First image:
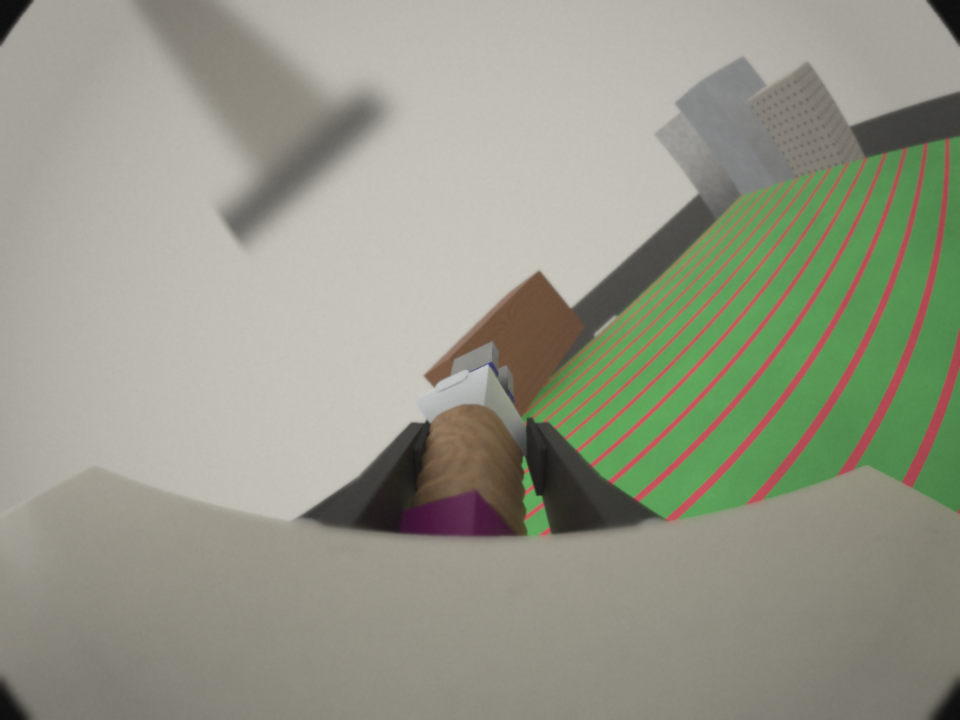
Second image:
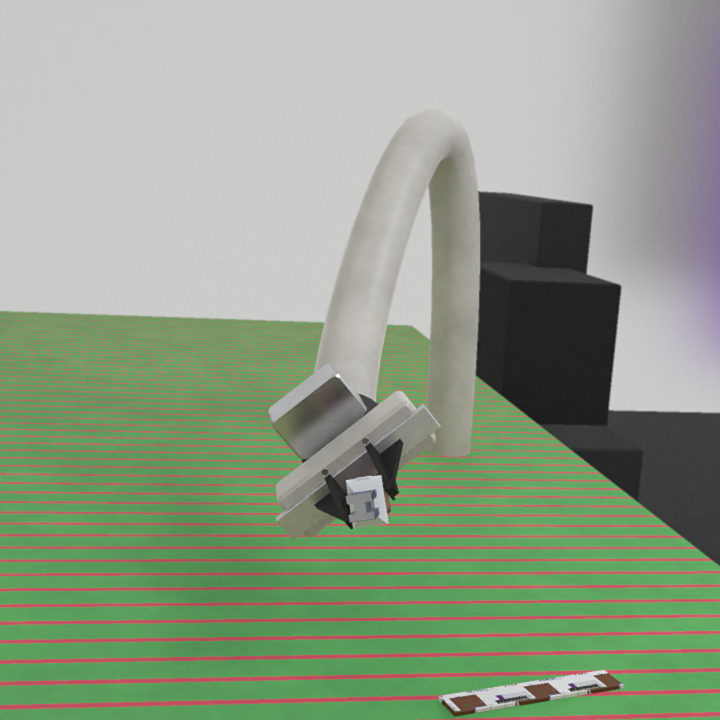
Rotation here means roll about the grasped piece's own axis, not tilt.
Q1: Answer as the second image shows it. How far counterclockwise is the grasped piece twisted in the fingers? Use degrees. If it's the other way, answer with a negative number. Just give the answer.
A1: -29
